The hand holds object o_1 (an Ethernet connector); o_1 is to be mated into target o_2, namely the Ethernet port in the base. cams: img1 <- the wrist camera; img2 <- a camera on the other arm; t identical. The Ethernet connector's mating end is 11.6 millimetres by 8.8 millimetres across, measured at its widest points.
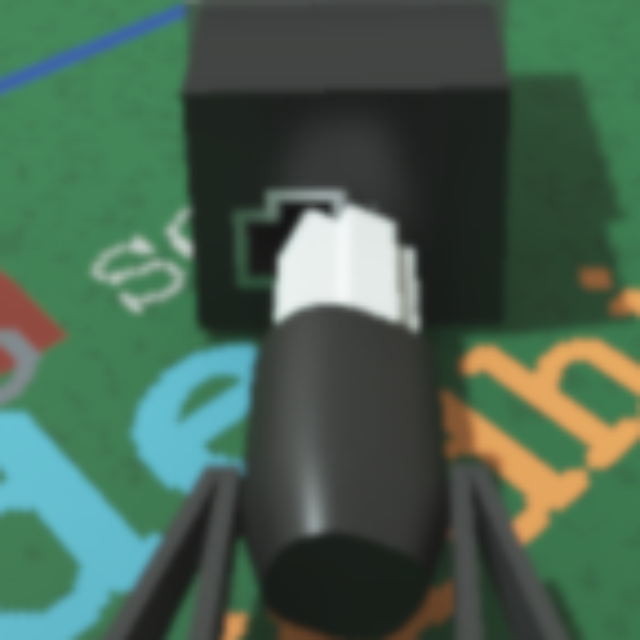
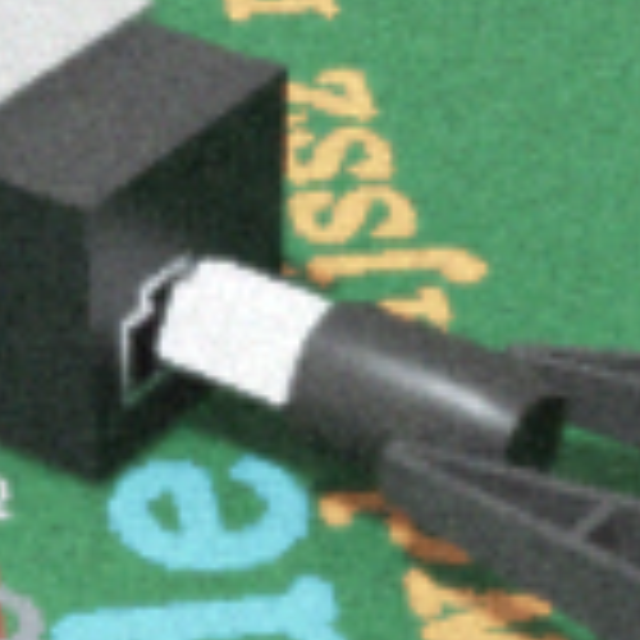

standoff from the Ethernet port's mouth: 0.6 mm
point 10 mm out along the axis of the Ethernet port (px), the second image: (254, 366)
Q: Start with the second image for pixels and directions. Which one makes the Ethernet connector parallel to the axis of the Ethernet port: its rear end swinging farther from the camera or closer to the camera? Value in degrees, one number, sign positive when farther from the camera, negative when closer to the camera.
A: -1
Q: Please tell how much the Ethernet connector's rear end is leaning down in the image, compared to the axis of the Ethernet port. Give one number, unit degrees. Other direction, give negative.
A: 1
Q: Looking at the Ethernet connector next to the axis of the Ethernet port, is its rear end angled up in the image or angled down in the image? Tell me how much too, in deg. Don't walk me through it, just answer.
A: 1 degree down
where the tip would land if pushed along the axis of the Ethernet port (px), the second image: (191, 316)
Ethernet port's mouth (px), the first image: (306, 247)
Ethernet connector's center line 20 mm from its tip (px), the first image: (345, 409)
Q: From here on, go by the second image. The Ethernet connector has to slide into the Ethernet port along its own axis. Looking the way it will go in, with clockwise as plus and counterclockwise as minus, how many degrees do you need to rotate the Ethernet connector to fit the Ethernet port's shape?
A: -27°
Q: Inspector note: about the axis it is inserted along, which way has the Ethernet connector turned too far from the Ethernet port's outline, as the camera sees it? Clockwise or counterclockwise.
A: clockwise
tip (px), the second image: (196, 318)
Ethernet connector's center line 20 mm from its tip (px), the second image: (374, 389)
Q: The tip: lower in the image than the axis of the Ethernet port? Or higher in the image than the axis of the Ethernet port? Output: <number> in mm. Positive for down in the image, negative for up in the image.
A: -2.2
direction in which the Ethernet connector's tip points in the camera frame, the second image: [-0.83, -0.41, 0.38]
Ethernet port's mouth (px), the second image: (166, 332)
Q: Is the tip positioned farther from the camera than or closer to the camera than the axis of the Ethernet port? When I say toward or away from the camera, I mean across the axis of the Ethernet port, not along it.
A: farther
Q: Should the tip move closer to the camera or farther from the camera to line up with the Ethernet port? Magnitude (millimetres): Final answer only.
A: 3.4 mm closer
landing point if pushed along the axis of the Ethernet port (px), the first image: (346, 248)
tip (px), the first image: (346, 252)
